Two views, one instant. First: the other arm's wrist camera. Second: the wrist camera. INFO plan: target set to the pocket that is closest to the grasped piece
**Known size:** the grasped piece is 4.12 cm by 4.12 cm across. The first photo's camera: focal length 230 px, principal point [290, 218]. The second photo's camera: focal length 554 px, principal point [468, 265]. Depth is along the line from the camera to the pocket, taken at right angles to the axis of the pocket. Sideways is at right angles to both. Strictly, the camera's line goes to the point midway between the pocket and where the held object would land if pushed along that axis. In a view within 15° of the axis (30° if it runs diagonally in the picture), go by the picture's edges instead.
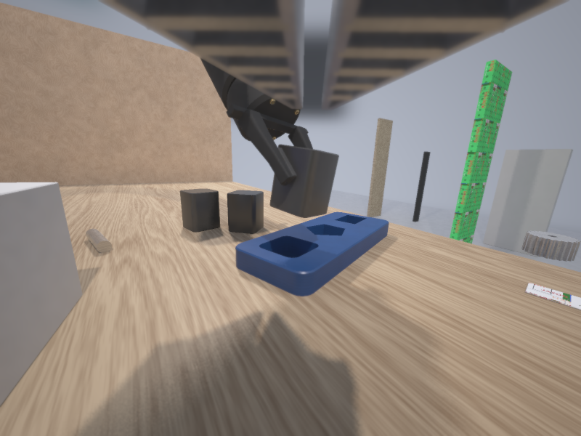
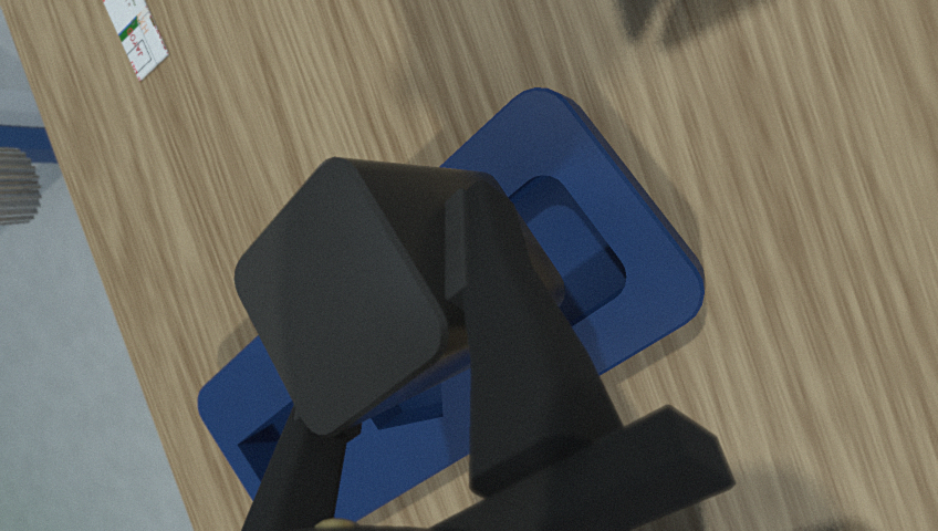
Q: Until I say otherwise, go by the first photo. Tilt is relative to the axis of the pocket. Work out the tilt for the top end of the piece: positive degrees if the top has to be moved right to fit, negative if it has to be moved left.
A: -7.9°
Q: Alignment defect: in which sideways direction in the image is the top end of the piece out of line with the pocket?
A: Right
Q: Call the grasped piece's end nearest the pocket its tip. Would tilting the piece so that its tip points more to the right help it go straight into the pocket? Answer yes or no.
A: yes
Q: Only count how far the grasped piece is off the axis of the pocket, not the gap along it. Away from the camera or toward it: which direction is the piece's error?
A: Toward the camera.
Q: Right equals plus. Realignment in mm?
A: -7.4 mm
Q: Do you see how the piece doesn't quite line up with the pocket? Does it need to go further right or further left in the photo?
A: It needs to go further left.
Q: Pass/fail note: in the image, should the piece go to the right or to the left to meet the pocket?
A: To the left
